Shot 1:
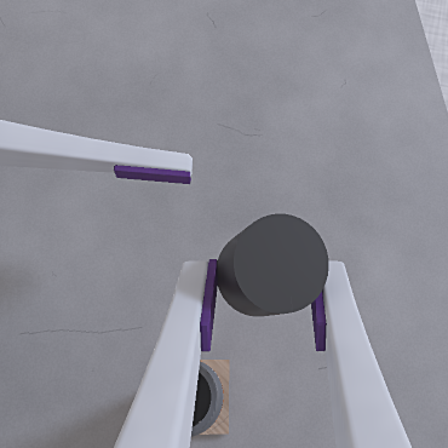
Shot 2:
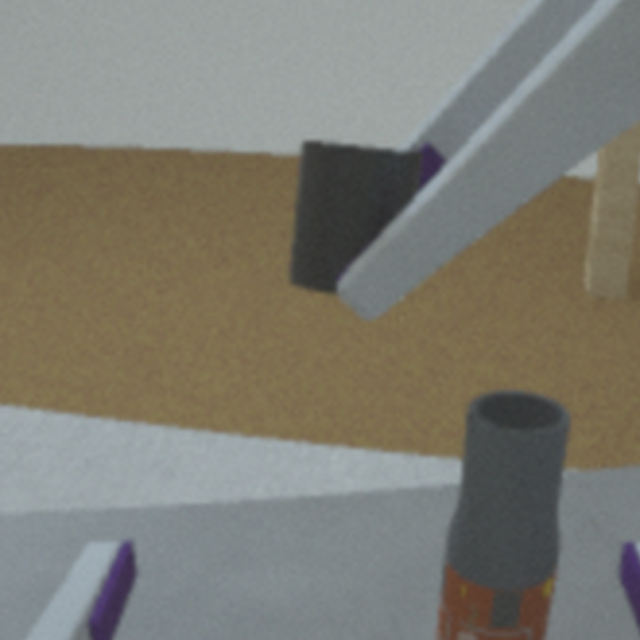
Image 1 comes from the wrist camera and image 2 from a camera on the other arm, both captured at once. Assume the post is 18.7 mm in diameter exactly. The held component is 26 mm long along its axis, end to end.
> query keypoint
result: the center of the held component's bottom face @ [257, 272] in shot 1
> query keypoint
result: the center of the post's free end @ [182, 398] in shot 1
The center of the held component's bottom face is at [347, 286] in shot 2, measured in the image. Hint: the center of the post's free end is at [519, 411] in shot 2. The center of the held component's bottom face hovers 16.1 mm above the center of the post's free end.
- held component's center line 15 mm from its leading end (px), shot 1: [270, 267]
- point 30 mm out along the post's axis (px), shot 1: [175, 398]
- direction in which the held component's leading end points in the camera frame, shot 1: [-0.23, 0.30, 0.92]
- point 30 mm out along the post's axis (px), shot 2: [536, 247]
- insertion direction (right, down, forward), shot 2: [-0.05, 0.93, 0.37]
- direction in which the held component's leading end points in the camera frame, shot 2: [-0.11, 0.97, 0.21]
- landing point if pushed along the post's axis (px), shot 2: [344, 366]
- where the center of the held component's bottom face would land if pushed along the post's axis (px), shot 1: [254, 282]
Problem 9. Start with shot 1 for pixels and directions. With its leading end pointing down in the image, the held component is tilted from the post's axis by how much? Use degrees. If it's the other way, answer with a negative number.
-4
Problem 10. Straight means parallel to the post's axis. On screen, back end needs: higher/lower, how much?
Higher, 4°
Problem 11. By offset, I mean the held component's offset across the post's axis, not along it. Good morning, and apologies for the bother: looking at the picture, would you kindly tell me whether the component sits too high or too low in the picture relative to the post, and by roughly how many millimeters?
Too high, by 30.4 mm
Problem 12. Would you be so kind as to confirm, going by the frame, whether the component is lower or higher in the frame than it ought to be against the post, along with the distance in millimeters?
Higher, 30.4 mm
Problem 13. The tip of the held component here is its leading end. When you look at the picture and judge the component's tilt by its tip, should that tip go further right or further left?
The tip should go further right.
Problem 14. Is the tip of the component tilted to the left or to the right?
The tip is tilted to the left.
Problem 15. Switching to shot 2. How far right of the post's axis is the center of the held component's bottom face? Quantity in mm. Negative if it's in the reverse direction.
-32.8
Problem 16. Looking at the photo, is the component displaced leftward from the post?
Yes
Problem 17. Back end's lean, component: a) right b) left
a
